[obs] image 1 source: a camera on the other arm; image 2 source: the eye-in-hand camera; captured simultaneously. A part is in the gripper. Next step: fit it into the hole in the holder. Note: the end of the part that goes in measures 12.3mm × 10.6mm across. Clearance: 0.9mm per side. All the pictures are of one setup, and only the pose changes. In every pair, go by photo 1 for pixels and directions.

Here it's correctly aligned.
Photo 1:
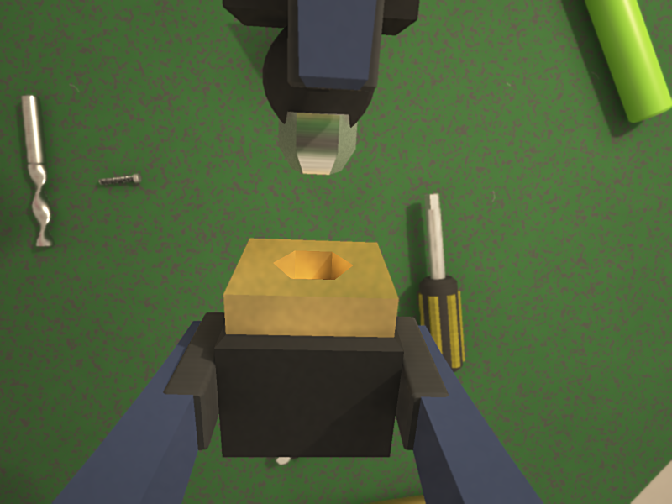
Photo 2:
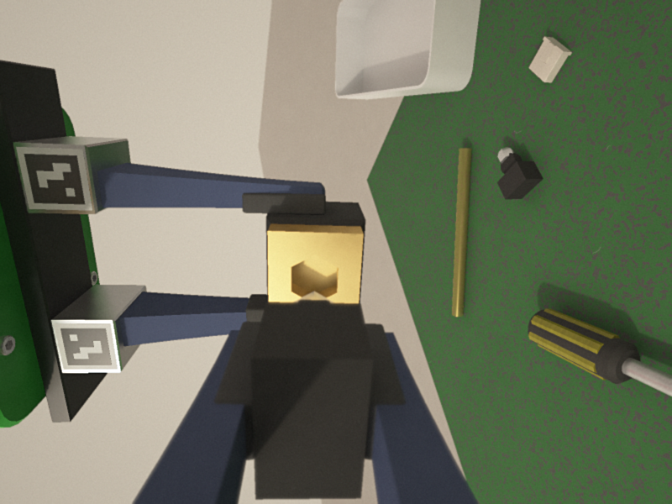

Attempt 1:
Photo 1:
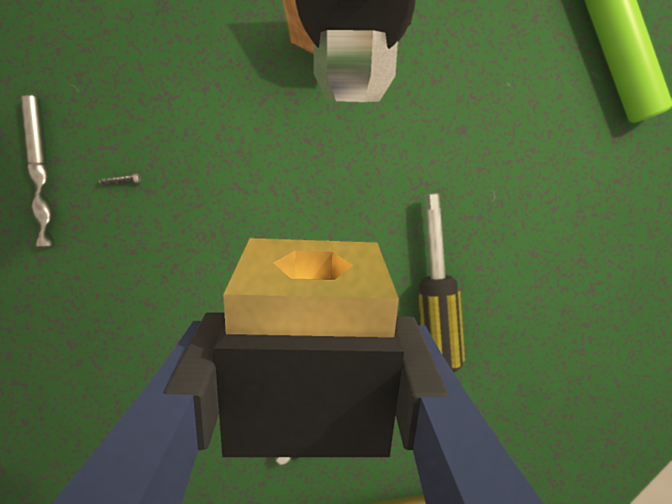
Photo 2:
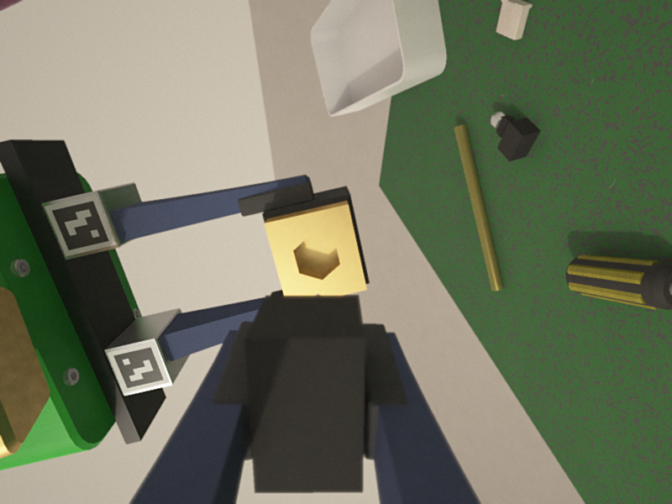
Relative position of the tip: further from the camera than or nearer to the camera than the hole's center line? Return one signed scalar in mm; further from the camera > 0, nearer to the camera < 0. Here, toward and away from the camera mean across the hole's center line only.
0
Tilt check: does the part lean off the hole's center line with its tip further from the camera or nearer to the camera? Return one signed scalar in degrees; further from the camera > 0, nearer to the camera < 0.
+1
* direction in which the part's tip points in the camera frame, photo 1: [-0.02, 0.92, 0.39]

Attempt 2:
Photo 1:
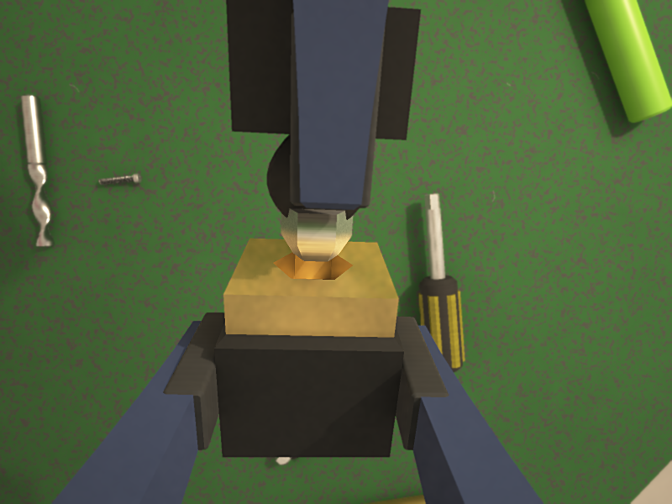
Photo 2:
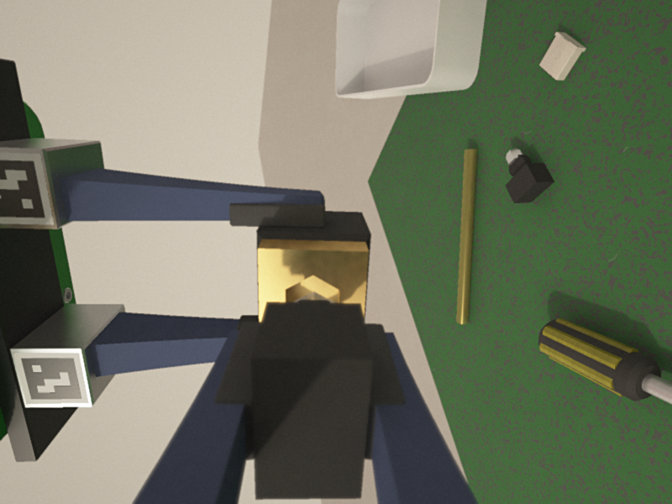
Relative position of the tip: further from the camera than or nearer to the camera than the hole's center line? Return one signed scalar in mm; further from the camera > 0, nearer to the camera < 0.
0
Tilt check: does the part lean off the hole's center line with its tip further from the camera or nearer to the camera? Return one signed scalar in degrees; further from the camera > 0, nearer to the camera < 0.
0
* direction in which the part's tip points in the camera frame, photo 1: [-0.05, 0.93, 0.37]
